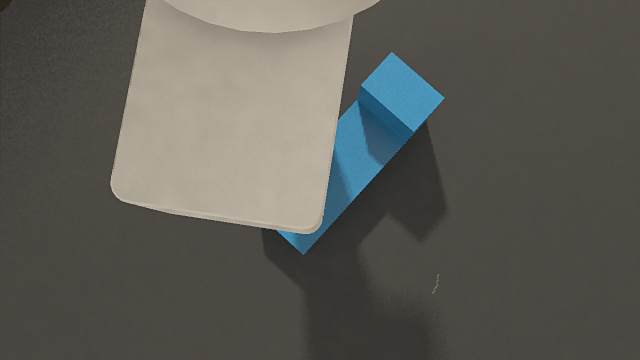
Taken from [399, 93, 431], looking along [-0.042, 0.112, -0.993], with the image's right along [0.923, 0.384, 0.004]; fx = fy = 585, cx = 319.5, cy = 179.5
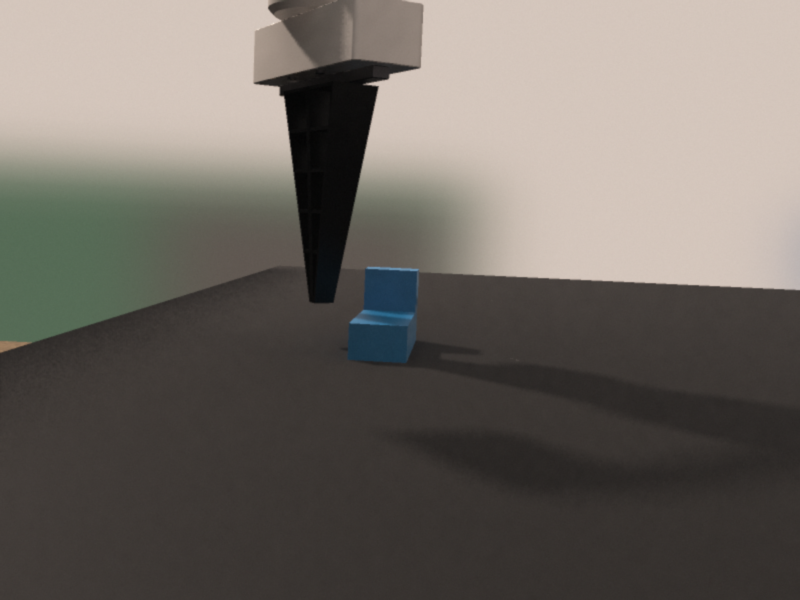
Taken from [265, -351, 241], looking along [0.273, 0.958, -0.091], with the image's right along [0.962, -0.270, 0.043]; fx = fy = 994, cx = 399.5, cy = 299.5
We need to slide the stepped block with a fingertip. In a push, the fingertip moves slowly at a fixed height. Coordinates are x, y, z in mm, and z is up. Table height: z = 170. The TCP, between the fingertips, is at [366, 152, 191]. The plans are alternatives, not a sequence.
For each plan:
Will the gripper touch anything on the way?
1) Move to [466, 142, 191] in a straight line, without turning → Yes
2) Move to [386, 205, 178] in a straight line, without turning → No
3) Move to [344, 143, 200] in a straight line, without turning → No
